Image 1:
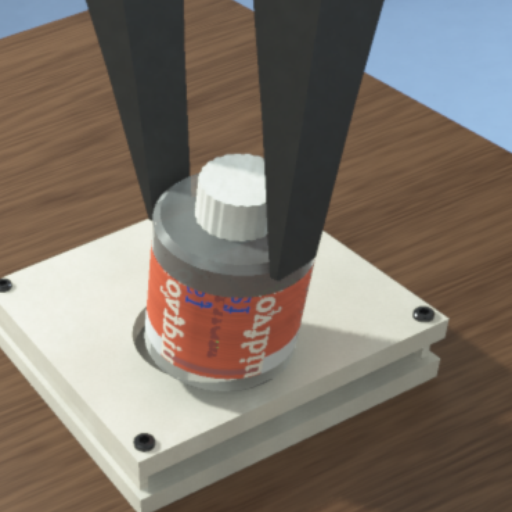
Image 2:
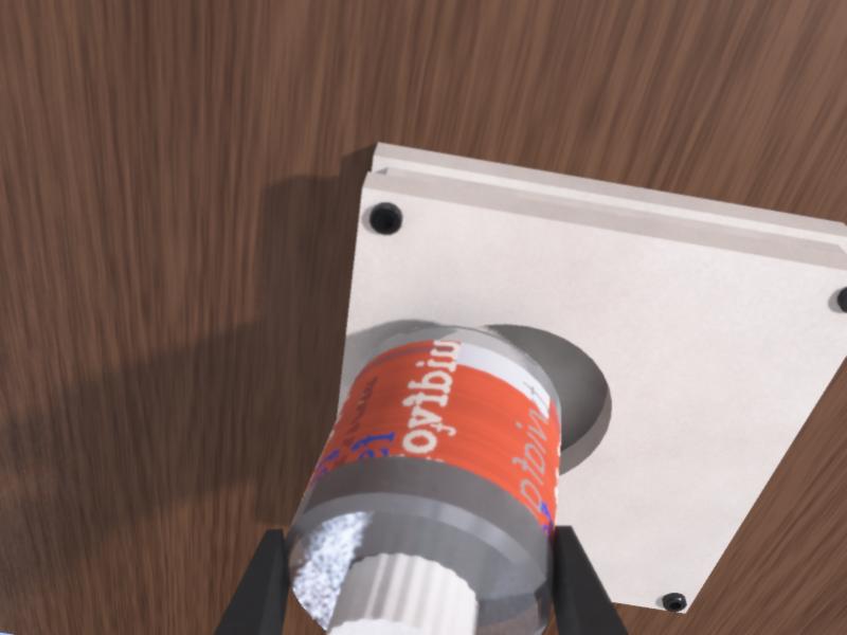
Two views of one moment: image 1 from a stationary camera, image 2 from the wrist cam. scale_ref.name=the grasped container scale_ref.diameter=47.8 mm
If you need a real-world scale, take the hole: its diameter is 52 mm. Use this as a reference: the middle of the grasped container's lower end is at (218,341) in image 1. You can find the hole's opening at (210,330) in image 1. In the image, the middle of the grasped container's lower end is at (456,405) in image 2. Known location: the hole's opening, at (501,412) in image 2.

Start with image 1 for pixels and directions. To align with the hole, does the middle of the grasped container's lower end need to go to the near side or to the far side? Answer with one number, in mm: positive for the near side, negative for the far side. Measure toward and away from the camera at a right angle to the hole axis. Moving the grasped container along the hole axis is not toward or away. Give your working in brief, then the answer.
Image 1: leading end at (218,341), hole at (210,330)
Image 2: leading end at (456,405), hole at (501,412)
Let g be the gap along the axis, d the offset away from image 1's camera, and s the offset to the right in image 1
s ≈ 2.9 mm
In image 1 it looks -3.4 mm out along the axis: 0.78 g + 0.63 d = -3.4
In image 2 it looks -10.3 mm across the axis (right is positive): 0.66 d - 0.75 s = -10.3
Solving: g = 5.6 mm, d = -12.3 mm
So: -12.3

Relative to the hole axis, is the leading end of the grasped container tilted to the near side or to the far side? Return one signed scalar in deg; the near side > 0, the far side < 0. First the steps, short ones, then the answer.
If it were straight, the grasped container would be seen about 50° from end-on
It's seen about 46° from end-on
Its tail end leans 50 - 46 = 4° to the near side, so its leading end points to the far side
So: -4
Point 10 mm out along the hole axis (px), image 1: (210,306)
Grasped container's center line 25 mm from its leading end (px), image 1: (227,282)
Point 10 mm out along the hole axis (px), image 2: (502,442)
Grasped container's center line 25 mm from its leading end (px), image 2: (436,487)
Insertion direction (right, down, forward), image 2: [0.07, -0.56, 0.82]
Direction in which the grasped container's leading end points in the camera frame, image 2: [0.19, -0.55, 0.81]
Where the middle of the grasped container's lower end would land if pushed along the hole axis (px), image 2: (457,390)
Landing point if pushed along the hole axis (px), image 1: (218,354)

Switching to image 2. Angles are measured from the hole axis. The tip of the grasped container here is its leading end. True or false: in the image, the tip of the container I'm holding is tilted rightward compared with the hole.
True

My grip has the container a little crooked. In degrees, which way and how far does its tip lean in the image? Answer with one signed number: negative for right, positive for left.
-7°
